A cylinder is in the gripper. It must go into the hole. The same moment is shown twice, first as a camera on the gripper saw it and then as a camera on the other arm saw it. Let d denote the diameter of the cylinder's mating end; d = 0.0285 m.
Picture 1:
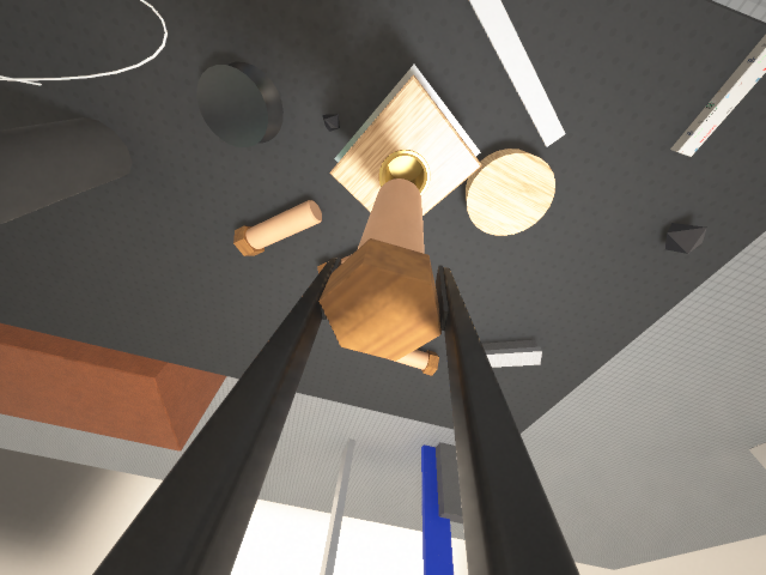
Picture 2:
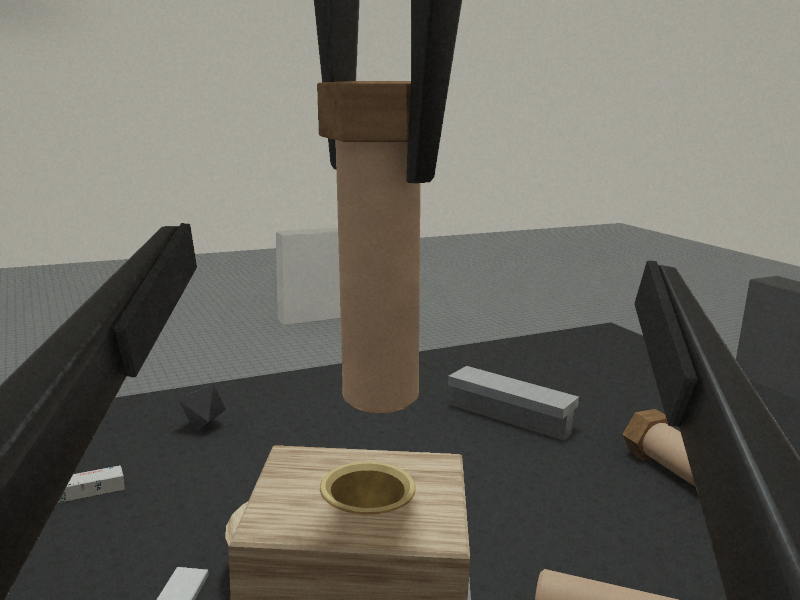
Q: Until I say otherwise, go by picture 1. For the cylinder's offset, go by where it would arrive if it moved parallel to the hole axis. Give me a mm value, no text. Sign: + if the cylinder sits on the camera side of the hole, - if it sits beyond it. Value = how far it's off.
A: -4.0
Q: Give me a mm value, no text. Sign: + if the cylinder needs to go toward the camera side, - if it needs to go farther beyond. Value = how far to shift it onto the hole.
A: 4.0
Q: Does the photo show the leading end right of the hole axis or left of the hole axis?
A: Left
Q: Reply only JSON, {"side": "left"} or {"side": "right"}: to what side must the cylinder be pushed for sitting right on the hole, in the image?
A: {"side": "right"}
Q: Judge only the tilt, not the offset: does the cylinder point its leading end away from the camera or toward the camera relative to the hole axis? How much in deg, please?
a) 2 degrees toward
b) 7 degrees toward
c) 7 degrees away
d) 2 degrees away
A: d
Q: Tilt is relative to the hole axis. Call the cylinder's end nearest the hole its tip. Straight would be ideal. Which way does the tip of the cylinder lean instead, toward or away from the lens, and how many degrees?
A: Away from the lens, 2°
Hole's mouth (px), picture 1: [404, 177]
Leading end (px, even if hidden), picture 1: [399, 201]
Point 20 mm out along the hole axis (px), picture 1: [403, 186]
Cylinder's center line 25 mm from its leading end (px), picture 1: [396, 215]
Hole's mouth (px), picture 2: [367, 484]
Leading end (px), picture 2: [380, 398]
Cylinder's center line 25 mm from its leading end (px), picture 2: [380, 336]
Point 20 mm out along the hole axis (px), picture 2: [368, 438]
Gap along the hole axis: 36.2 mm
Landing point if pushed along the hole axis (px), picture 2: [378, 483]
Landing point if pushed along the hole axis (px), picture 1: [401, 183]
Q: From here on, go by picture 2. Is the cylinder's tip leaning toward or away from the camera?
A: It's leaning away from the camera.
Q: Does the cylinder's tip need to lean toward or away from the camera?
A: It needs to lean toward the camera.
